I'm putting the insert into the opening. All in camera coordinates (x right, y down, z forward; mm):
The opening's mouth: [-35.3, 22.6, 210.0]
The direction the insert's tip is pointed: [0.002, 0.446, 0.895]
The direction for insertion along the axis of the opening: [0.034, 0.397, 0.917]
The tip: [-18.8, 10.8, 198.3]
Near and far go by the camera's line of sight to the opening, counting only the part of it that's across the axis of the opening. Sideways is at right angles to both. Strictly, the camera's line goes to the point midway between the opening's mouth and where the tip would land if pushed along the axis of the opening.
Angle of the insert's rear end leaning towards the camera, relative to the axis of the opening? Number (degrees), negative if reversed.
-1.9
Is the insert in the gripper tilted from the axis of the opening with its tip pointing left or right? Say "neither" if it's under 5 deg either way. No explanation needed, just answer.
neither
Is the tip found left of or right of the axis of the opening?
Right
